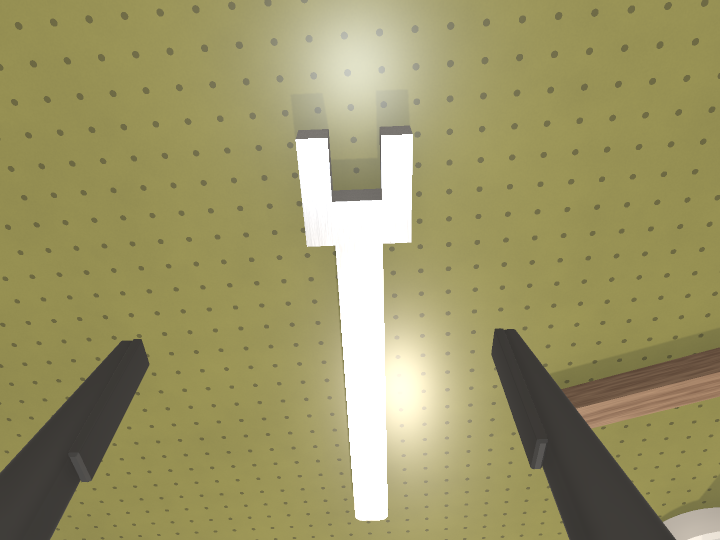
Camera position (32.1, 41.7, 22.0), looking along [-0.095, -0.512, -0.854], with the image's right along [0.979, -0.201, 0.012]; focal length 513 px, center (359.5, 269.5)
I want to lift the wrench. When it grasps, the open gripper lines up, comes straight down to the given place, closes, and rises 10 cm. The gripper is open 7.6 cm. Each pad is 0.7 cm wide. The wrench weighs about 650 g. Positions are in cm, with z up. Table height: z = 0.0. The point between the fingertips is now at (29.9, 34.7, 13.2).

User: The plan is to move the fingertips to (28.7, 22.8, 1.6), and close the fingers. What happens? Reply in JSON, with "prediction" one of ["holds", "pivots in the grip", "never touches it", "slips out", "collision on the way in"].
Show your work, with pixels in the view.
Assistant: Open fingertips: (293, 379) and (435, 375)
Their height above the table: 1.6 cm
Way in: clear.
Between the pads: nothing. They close 0.3 cm short of it.
Answer: {"prediction": "never touches it"}
